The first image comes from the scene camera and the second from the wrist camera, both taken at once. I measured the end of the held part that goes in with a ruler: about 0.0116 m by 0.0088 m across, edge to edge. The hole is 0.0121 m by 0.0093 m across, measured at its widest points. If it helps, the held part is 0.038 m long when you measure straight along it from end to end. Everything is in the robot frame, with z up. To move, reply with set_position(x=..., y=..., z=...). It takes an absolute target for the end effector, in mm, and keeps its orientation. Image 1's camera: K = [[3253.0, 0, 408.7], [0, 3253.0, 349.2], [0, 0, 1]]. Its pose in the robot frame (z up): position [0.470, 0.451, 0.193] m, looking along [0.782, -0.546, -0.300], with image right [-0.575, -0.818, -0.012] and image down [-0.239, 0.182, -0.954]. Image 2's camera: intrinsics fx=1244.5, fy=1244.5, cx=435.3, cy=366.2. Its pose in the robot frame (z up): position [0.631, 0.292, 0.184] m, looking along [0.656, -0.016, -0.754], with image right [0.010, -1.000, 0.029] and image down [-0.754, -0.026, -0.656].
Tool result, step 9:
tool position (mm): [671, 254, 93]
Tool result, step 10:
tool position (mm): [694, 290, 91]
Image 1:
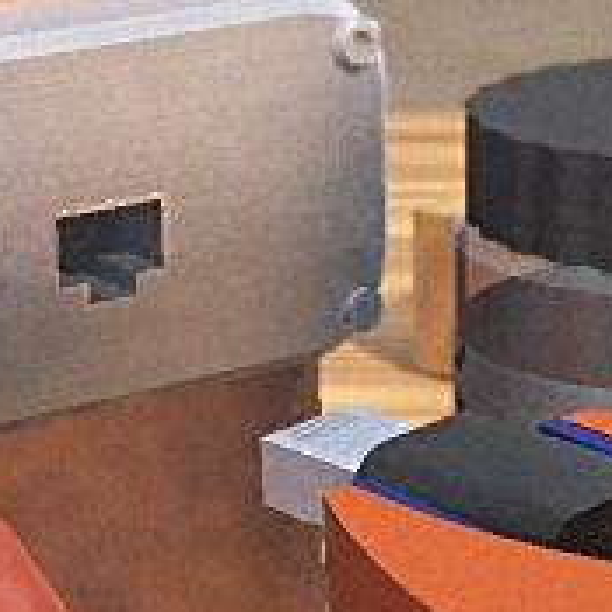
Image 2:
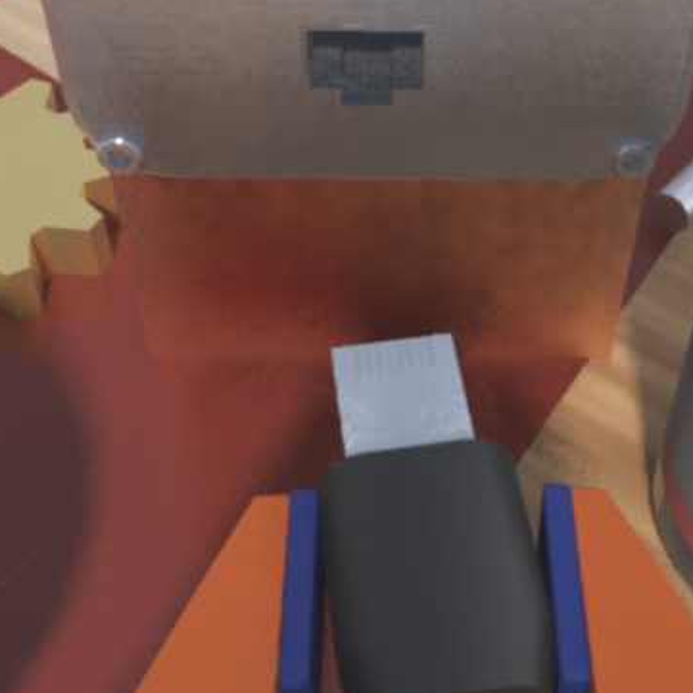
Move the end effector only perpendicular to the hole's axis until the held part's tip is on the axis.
set_position(x=694, y=293, z=106)
